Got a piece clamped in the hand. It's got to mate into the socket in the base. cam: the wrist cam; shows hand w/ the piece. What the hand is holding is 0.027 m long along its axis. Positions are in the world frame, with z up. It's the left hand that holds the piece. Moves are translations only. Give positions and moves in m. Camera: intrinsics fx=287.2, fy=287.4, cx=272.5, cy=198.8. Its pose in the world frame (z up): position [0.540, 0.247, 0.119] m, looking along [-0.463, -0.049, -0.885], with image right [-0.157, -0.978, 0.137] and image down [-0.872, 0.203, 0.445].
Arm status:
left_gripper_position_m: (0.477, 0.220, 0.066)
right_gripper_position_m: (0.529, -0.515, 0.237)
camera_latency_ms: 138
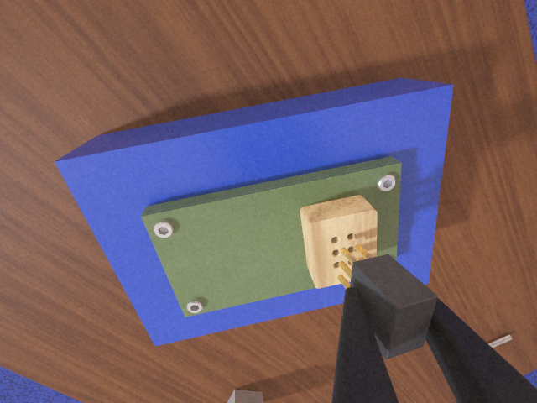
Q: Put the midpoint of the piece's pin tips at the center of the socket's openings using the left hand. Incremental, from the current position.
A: (0.001, 0.000, -0.004)
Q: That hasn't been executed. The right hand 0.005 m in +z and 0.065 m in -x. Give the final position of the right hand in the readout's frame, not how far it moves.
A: (0.464, -0.515, 0.242)
